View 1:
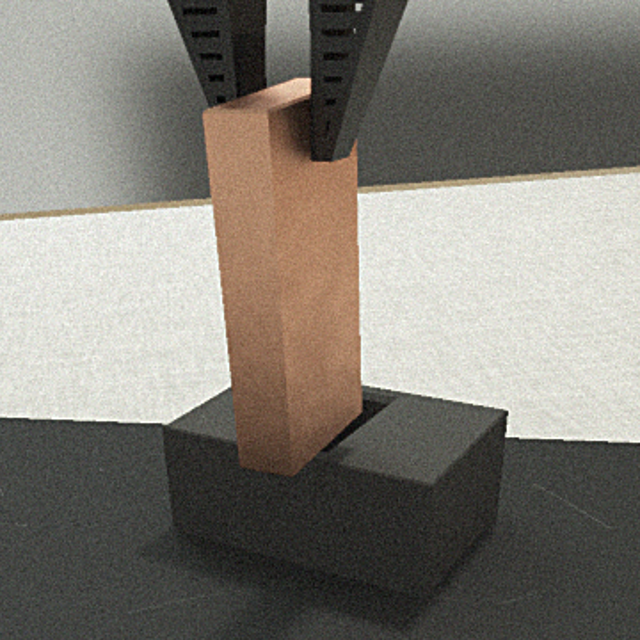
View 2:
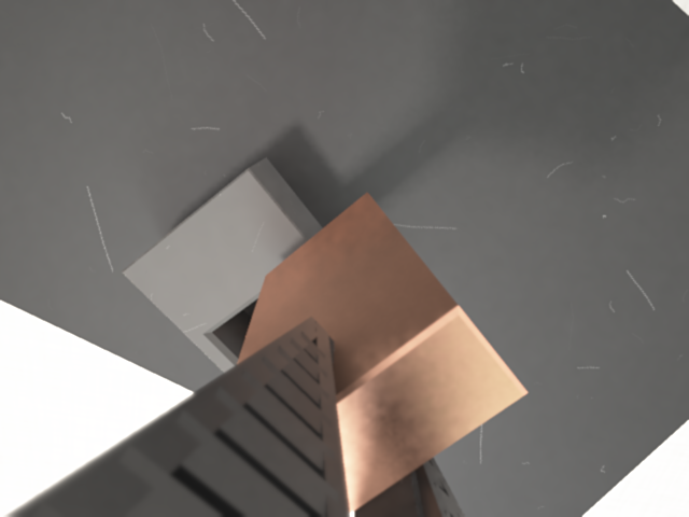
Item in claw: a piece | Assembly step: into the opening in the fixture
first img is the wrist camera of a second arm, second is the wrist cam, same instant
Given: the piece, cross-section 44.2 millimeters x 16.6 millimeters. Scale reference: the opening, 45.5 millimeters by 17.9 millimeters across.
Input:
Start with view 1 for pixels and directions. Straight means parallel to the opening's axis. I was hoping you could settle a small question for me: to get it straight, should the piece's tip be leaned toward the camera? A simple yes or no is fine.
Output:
Yes
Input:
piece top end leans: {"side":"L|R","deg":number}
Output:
{"side":"L","deg":1.9}
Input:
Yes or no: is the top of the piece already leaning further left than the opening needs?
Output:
yes
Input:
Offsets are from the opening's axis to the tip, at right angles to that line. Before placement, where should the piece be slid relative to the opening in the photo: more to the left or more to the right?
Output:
It should be slid more to the right.
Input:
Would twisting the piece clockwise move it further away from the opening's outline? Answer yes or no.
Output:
No
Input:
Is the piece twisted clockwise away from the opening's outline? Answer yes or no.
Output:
No
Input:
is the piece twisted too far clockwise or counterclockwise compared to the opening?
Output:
counterclockwise
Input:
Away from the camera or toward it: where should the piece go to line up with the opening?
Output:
Away from it
